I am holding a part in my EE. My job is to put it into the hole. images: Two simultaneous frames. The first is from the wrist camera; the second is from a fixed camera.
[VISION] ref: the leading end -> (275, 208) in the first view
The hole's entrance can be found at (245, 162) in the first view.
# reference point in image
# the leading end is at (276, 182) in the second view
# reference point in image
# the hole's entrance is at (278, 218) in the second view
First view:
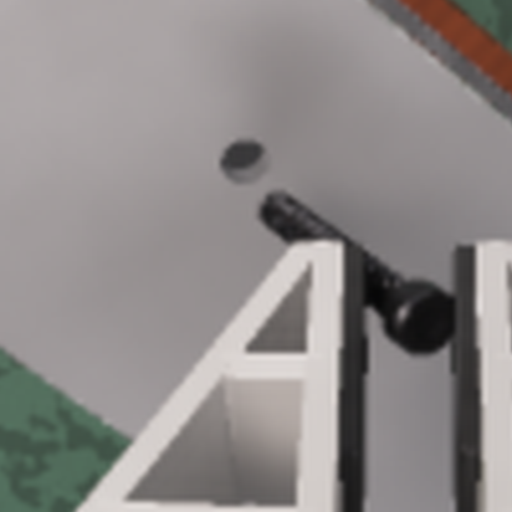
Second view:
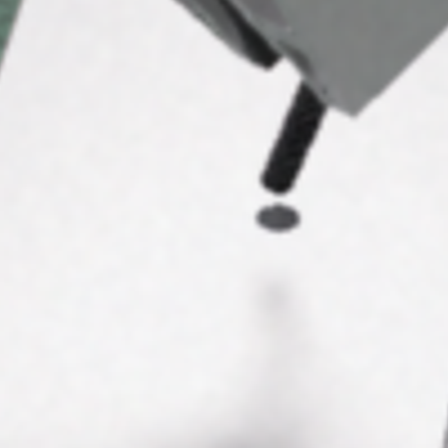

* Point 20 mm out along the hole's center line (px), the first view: (285, 283)
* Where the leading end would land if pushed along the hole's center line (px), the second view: (272, 236)
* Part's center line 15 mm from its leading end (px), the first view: (368, 279)
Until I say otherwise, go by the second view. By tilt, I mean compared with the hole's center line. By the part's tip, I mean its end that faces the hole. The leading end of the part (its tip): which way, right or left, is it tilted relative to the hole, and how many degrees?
Left, 13°
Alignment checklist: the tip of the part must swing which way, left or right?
right
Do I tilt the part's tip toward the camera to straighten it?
Yes.
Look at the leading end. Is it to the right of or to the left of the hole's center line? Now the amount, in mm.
0 mm
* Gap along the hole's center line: 5 mm
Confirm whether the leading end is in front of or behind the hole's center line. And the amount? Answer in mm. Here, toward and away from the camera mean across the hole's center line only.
2 mm in front
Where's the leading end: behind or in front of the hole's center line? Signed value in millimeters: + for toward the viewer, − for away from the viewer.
2
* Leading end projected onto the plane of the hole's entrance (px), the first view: (265, 180)
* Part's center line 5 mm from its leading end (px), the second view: (295, 138)
